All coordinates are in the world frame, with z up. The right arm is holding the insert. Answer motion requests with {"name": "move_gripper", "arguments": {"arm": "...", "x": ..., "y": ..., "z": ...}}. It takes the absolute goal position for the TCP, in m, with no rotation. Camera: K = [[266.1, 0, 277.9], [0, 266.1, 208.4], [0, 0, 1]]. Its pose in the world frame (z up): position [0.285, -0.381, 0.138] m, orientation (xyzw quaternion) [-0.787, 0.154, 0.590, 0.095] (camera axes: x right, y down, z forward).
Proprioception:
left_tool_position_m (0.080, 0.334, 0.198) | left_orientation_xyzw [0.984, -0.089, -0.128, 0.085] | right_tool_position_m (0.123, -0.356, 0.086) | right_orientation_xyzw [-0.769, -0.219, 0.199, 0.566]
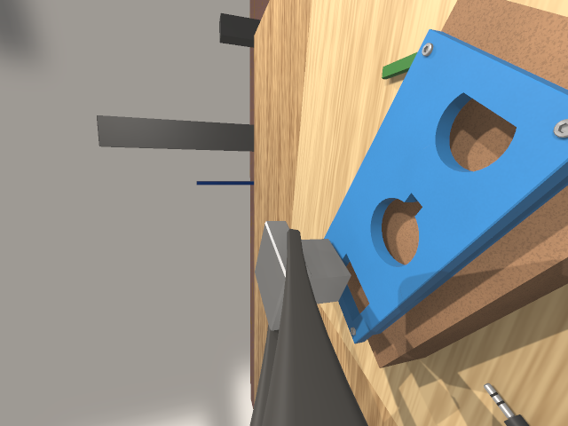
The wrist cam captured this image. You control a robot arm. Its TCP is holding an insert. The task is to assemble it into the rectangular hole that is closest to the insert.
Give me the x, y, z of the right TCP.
(0.123, -0.356, 0.086)
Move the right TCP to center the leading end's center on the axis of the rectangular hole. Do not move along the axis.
{"name": "move_gripper", "arguments": {"arm": "right", "x": 0.132, "y": -0.368, "z": 0.086}}
